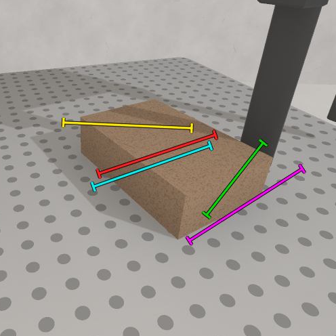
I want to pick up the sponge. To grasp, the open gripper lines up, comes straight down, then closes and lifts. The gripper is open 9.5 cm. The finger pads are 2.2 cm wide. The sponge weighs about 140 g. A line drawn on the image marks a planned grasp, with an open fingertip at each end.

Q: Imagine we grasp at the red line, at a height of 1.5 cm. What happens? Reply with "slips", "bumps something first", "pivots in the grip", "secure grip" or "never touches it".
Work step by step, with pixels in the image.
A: Open fingertips: (98, 173) and (215, 134)
Way in: clear.
The fingers overlap it by 1.3 cm from their tips.
Width at the pads: 6.4 cm
Once gripped, the pads press on it head-on.
Weight: about 140 g
Center of mass: (163, 154), 0.2 cm horizontally from the middle of where it's gripped
The pads can hold that.
Answer: secure grip
